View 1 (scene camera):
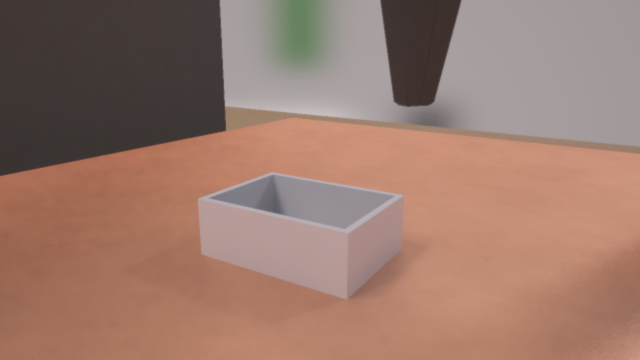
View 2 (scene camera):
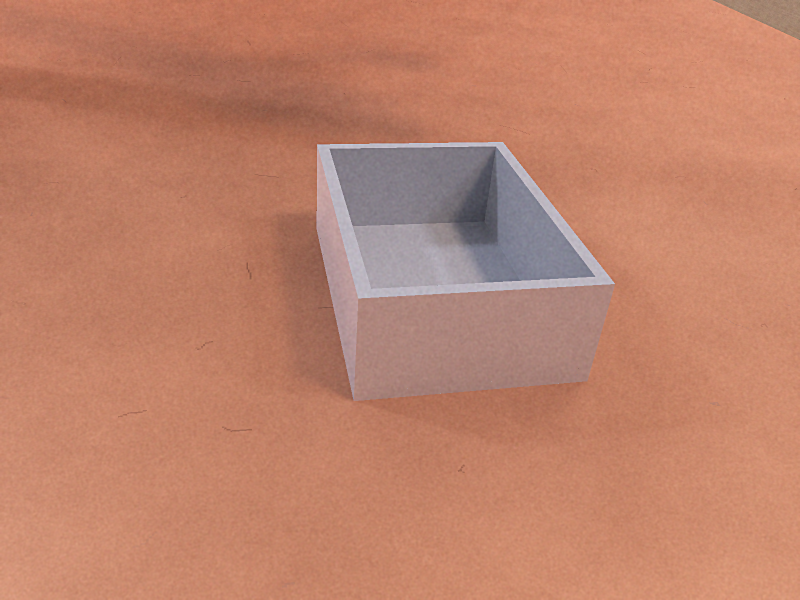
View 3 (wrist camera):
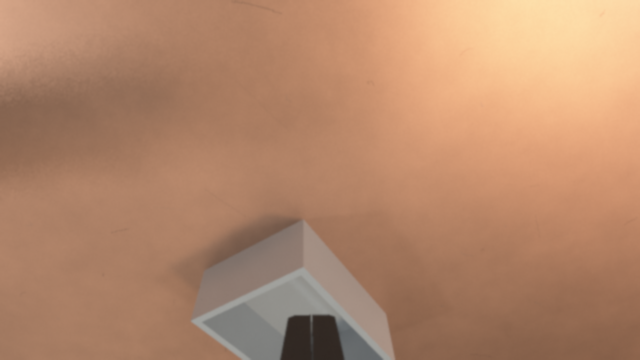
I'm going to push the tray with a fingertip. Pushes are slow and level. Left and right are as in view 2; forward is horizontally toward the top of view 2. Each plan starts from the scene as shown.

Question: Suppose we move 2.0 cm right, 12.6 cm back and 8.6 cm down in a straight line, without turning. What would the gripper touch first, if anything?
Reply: Nothing

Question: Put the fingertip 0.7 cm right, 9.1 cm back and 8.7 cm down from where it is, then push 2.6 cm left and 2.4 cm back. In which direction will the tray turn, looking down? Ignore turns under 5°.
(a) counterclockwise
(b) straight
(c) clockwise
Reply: c

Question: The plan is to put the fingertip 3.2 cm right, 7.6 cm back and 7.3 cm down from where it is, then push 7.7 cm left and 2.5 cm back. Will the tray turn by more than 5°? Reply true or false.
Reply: false

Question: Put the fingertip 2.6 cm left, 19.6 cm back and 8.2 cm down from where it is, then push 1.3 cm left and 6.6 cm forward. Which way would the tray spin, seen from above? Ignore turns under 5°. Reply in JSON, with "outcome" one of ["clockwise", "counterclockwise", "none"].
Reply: {"outcome": "none"}

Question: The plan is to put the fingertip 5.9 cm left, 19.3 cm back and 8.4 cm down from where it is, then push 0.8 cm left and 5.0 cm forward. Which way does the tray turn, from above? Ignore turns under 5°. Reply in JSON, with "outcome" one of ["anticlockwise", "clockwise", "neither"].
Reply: {"outcome": "clockwise"}

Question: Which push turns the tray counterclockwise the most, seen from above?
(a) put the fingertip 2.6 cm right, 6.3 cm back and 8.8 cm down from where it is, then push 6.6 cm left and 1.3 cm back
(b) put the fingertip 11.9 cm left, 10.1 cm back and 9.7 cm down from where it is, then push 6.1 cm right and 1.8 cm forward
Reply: (a)

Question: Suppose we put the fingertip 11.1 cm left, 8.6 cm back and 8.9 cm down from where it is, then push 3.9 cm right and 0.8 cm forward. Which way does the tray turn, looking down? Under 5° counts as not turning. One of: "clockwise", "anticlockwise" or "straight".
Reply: clockwise

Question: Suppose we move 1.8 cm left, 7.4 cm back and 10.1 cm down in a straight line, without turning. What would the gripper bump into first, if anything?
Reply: The tray

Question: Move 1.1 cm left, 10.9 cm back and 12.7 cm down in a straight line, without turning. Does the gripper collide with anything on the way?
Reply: Yes.

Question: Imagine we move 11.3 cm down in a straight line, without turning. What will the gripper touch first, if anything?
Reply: The table

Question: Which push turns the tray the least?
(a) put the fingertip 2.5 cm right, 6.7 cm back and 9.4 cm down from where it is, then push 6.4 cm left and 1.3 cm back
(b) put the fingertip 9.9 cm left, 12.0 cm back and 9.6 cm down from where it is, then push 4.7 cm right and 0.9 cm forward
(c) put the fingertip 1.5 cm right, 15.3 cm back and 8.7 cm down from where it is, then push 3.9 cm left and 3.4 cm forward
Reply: (c)
